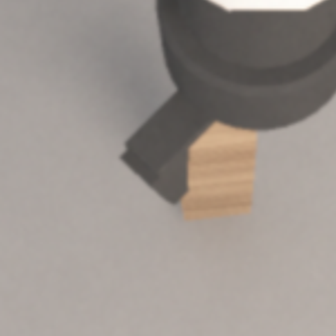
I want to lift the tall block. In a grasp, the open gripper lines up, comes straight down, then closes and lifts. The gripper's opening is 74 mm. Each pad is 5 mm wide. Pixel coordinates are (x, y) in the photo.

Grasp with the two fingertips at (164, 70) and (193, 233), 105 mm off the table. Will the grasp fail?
No.
